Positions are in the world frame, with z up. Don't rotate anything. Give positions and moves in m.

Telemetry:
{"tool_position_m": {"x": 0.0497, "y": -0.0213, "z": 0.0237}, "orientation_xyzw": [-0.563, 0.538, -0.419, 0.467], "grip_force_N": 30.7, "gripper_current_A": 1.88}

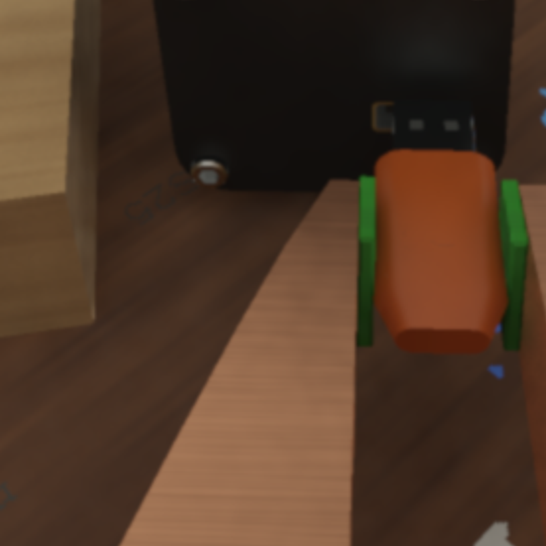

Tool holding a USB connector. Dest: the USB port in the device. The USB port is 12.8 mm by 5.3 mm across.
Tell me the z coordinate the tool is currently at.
0.0237 m
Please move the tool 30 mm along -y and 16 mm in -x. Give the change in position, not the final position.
{"x": -0.0160, "y": -0.0300, "z": 0.0000}
